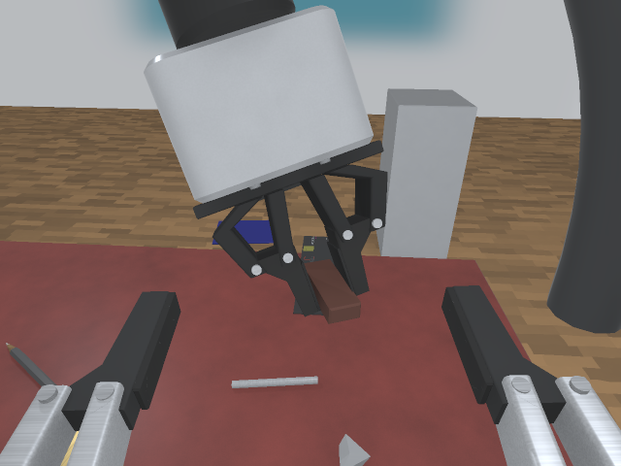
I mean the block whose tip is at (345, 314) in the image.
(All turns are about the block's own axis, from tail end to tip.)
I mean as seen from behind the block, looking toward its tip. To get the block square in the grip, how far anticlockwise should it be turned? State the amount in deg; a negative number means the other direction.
-15
